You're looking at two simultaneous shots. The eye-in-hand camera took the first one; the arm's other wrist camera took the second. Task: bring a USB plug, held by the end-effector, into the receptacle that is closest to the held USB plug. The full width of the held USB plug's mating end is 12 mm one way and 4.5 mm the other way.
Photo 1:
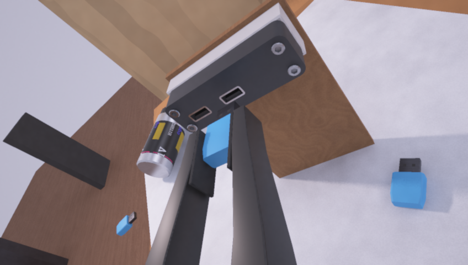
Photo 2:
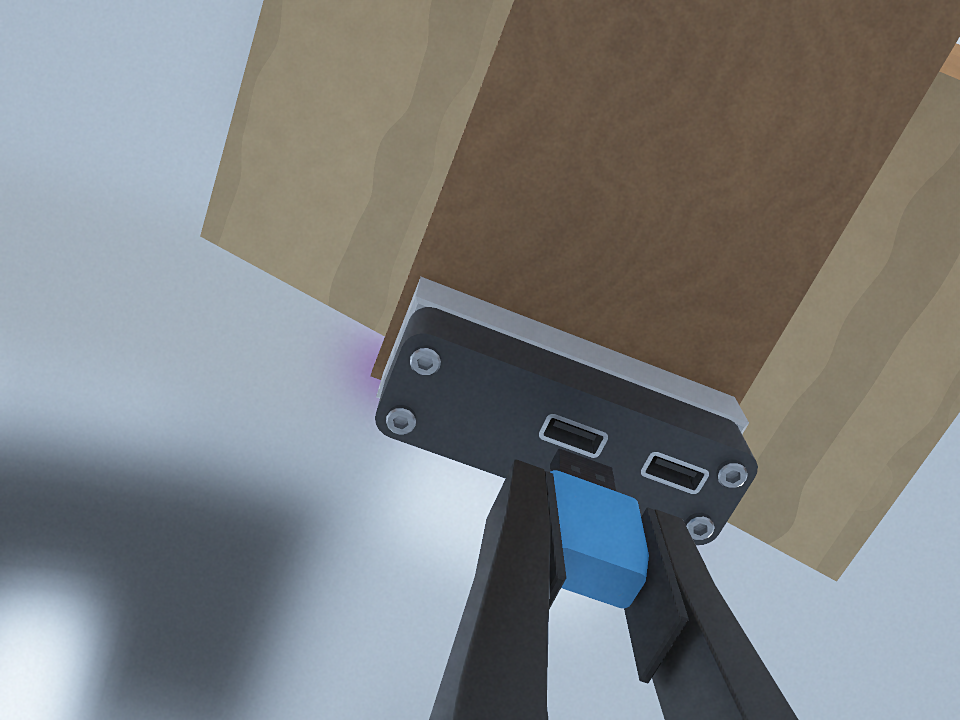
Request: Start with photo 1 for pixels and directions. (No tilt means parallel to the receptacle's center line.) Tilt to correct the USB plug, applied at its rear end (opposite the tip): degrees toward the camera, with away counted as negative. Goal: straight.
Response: -2°

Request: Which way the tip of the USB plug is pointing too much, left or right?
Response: It points too much to the right.

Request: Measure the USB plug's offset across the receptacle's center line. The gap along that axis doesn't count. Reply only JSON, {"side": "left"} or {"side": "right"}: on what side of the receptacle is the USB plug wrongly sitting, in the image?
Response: {"side": "left"}

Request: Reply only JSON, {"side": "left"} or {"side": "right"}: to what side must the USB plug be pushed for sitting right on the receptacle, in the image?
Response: {"side": "right"}
